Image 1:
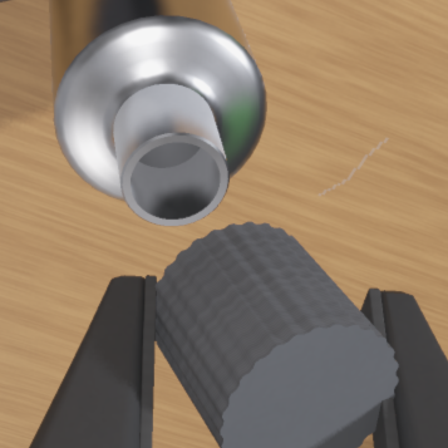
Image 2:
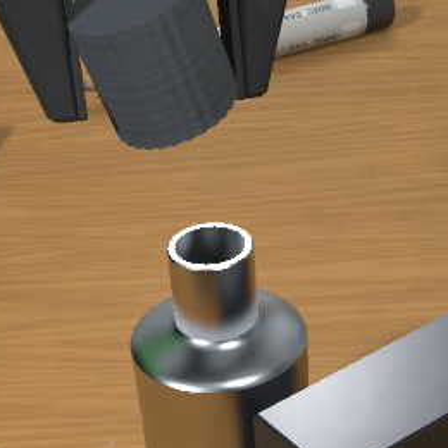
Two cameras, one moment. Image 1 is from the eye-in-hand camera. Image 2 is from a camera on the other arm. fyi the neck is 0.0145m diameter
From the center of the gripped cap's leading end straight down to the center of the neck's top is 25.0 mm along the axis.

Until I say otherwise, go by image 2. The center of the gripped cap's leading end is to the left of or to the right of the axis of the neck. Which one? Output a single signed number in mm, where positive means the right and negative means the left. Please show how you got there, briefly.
Leading end at (176, 108), neck at (210, 245)
Gap along the axis ≈ 25.0 mm
Pushed straight on, it lands at (191, 250)
Its miss has a component of 18.8 px to the left
Scale that way ≈ 6.07 px/mm
Offset = 18.8 / 6.07 = 3.1 mm
Final answer: -3.1
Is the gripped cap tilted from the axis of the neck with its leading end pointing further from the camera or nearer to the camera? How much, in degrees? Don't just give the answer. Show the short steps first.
If it were straight, the gripped cap would be seen about 65° from end-on
It's seen about 60° from end-on
Its rear end leans 65 - 60 = 5° nearer to the camera, so its leading end points further from the camera
Final answer: Further, 5°
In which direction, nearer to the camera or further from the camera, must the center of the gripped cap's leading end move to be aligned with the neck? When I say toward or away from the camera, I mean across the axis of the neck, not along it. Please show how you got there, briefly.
Image 2: leading end at (176, 108), neck at (210, 245)
Image 1: leading end at (229, 296), neck at (175, 181)
Let g be the gap along the axis, d the offset away from image 2's camera, and s the offset to the right in image 2
s ≈ -3.1 mm
In image 2 it looks 20.6 mm out along the axis: 0.85 g + 0.53 d + 0.01 s = 20.6
In image 1 it looks 3.2 mm across the axis (right is positive): -0.52 d - 0.85 s = 3.2
Solving: g = 24.9 mm, d = -1.1 mm
Final answer: Further
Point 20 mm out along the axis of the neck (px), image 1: (195, 271)
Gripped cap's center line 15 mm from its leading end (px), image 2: (140, 20)
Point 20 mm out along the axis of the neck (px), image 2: (199, 133)
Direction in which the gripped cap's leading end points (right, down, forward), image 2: [0.32, 0.64, 0.70]
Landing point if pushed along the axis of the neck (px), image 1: (200, 181)
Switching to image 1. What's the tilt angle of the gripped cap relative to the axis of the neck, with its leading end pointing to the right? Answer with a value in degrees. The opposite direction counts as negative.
-16
